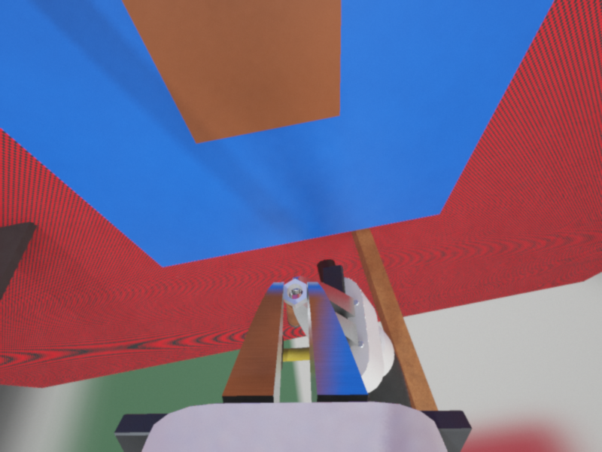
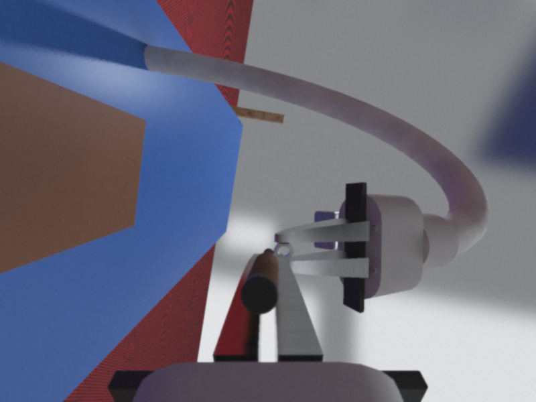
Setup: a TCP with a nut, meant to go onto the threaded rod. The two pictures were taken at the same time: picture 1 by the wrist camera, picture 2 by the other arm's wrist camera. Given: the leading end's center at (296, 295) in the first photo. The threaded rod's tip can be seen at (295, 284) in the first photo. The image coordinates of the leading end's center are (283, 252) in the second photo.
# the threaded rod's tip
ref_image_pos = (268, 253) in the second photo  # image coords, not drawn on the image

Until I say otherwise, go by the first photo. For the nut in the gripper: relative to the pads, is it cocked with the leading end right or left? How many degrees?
7 deg right

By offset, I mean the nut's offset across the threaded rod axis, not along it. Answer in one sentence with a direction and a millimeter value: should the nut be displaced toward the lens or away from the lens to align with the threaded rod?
It should be displaced 10.3 mm away from the lens.
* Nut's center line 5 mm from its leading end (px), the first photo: (295, 292)
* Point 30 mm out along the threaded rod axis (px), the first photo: (295, 262)
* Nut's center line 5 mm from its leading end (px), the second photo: (283, 250)
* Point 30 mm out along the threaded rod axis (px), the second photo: (270, 246)
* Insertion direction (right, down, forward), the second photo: [-0.05, -0.01, -1.00]
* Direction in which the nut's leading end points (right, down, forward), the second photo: [-0.05, 0.11, -0.99]
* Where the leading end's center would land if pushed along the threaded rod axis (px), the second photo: (283, 255)
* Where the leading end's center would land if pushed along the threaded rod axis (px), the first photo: (296, 301)

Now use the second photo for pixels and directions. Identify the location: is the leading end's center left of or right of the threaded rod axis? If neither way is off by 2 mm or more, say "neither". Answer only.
Right
